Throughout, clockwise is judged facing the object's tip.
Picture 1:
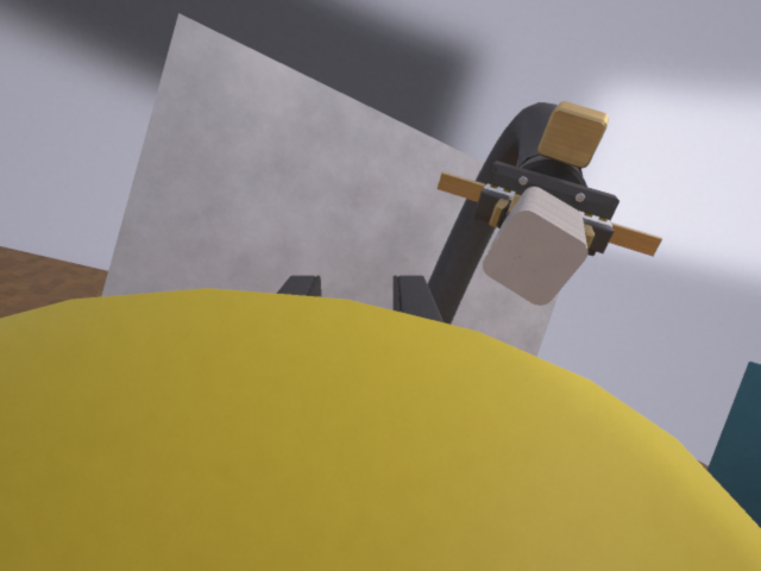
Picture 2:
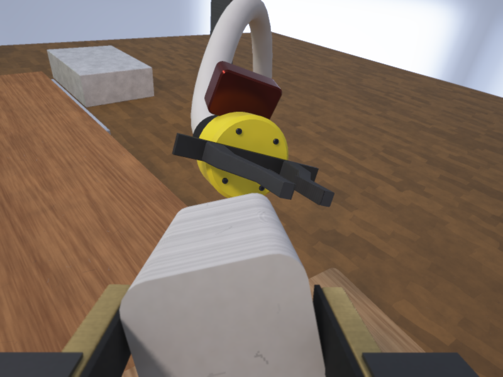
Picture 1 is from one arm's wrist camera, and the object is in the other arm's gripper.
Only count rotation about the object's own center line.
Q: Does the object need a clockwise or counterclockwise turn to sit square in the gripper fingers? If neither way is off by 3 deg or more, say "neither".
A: Counterclockwise
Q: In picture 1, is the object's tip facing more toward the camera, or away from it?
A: Toward
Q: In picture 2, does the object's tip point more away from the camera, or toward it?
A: Away
